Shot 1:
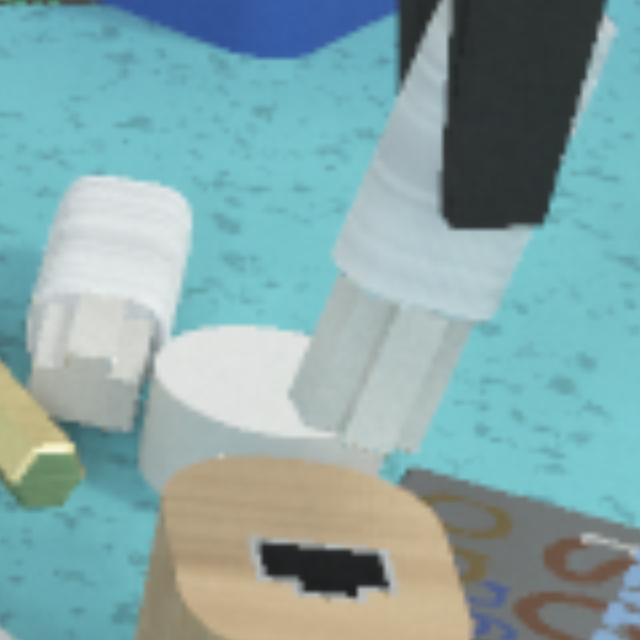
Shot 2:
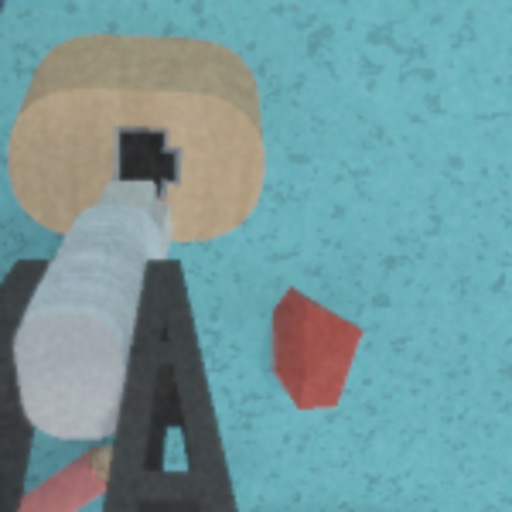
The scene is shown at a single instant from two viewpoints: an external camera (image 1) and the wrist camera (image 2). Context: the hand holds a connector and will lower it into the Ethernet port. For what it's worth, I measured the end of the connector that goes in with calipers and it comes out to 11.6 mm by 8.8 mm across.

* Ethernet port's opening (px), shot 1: (322, 565)
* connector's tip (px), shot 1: (350, 426)
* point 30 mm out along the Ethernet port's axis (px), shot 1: (379, 293)
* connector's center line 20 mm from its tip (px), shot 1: (430, 242)
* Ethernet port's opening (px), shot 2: (140, 164)
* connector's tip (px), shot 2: (134, 218)
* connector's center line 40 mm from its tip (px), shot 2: (81, 352)
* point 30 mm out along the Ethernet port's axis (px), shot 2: (127, 277)
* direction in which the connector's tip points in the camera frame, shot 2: [0.01, -0.48, 0.88]
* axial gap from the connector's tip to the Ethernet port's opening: 15.6 mm
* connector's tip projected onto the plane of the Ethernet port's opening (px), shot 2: (140, 165)
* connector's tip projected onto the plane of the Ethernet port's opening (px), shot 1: (321, 565)

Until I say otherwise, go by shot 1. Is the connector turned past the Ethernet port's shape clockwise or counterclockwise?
counterclockwise

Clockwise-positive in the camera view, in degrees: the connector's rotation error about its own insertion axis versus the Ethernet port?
-6°

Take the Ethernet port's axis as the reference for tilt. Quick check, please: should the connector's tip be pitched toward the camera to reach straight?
No

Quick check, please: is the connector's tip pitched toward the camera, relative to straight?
Yes

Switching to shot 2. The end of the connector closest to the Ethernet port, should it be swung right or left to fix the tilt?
It should be swung left.
